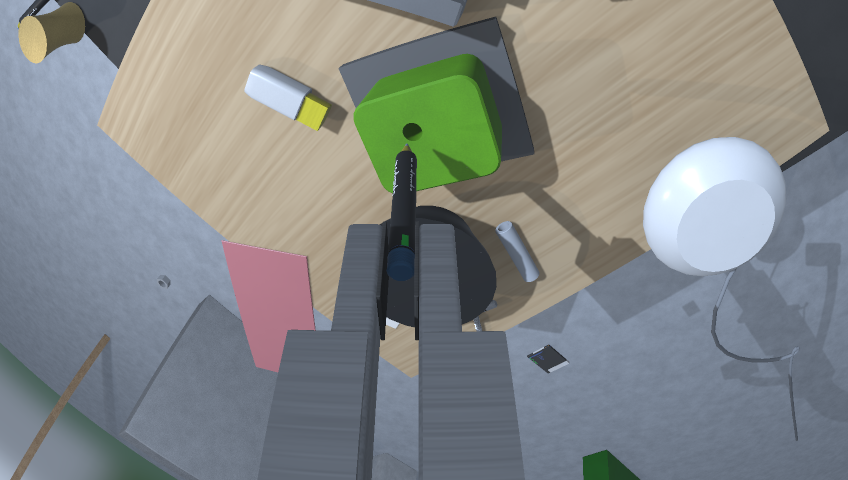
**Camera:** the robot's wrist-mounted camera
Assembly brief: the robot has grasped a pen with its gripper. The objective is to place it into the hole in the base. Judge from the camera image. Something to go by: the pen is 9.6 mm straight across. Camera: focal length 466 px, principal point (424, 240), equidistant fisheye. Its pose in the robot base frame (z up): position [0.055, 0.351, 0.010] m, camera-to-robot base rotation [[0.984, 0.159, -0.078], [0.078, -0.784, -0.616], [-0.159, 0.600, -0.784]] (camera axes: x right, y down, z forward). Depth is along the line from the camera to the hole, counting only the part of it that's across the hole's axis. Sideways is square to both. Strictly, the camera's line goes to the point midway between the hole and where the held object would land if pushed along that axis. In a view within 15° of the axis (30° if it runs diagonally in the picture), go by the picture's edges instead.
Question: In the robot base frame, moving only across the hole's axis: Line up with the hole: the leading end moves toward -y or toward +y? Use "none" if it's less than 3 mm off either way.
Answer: none
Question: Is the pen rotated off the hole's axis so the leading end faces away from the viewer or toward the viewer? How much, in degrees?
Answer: Toward, 0.2°
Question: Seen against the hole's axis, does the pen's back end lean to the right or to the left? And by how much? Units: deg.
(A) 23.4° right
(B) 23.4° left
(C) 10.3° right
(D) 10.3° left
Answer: C
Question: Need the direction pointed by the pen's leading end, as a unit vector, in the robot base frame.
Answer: [-0.17, 0.06, -0.98]
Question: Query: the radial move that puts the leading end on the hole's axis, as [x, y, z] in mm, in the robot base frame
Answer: [0.0, 0.1, 0.0]
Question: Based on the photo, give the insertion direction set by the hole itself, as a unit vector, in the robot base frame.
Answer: [0.00, 0.00, -1.00]
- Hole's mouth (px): (412, 132)
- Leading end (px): (407, 144)
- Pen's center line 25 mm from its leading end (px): (405, 172)
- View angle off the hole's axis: 26.3°
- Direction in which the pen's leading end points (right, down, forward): [0.00, -0.66, 0.75]
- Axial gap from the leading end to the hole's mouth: 14.4 mm
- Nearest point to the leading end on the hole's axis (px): (407, 144)
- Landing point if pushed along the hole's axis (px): (412, 132)
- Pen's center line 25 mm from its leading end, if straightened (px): (396, 169)
